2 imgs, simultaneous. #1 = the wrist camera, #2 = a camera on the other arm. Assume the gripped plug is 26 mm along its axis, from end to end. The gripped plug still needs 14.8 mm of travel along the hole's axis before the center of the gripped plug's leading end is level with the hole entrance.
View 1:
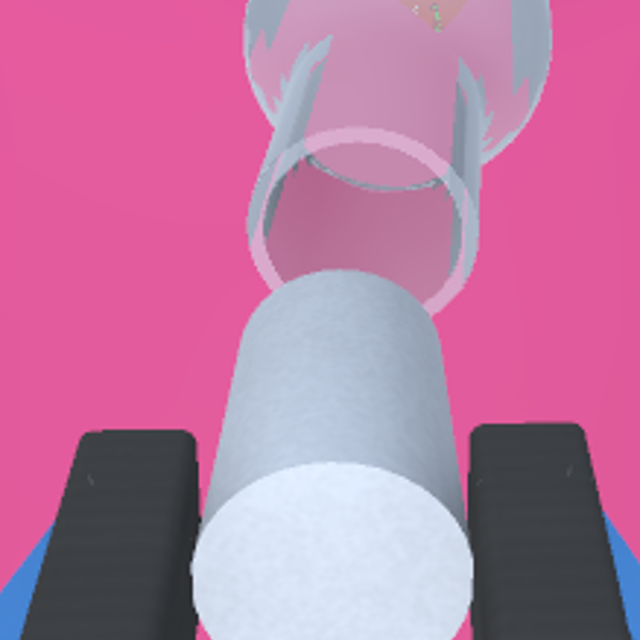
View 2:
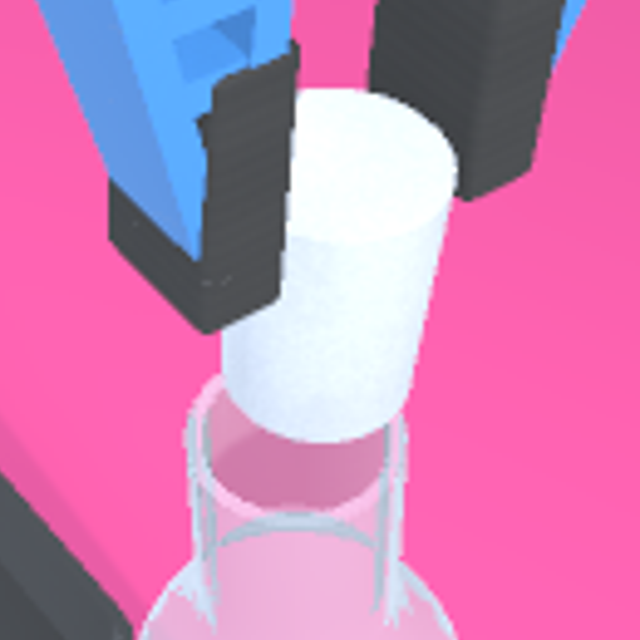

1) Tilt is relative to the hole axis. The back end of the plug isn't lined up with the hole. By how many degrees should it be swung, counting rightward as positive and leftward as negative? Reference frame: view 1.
-5°
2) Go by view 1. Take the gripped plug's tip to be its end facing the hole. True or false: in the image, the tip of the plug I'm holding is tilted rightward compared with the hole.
False
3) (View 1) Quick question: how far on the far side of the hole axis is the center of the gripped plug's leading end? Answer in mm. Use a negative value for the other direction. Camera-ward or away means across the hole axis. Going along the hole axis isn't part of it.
4.0
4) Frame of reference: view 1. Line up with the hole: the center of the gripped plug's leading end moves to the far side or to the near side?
Near side
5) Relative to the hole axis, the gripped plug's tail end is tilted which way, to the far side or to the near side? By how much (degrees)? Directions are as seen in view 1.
1 degree to the near side
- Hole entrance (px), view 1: (362, 232)
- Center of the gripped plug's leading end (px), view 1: (340, 358)
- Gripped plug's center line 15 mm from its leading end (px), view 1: (336, 473)
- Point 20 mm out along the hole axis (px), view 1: (340, 354)
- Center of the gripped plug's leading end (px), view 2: (316, 370)
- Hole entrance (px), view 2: (295, 434)
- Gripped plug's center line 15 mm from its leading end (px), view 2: (328, 257)
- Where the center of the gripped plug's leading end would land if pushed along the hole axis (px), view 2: (315, 463)
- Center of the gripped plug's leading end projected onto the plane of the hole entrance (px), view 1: (356, 269)
